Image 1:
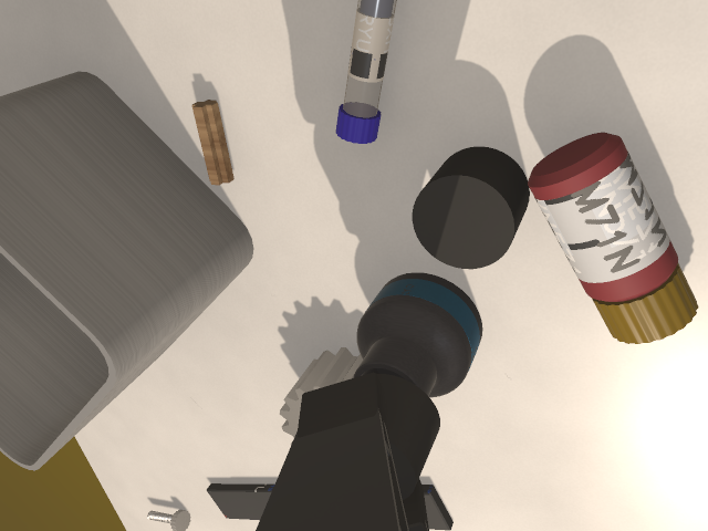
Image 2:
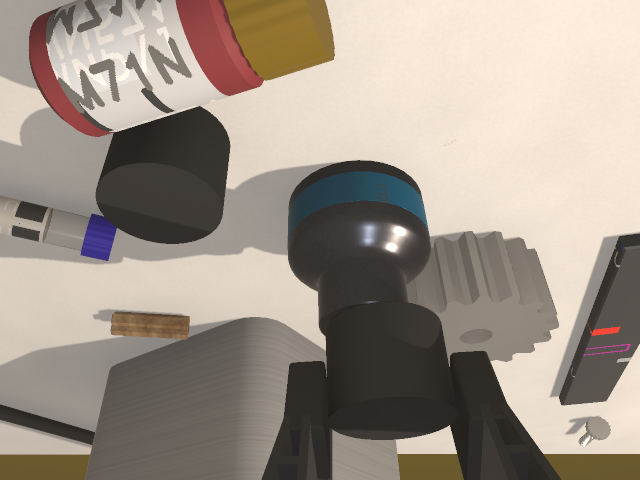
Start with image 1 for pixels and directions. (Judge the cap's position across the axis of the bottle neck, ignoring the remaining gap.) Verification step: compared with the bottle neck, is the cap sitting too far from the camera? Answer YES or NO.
YES

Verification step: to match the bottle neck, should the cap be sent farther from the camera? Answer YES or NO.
NO

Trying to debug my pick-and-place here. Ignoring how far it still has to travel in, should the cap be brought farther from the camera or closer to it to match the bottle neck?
Closer

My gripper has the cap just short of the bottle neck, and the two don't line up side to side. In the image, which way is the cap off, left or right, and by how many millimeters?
Right, 4 mm
